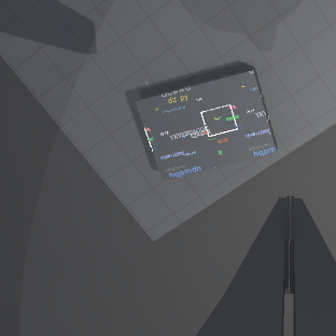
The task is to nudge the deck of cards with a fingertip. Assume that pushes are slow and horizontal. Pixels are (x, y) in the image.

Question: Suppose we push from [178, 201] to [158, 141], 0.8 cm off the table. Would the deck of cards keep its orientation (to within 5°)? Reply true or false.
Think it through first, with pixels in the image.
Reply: In the image, it goes mostly up.
The center of mass is at [209, 124].
The push's line passes left of the center of mass.
Pushing up, left of the center of mass, turns it clockwise.
Answer: false
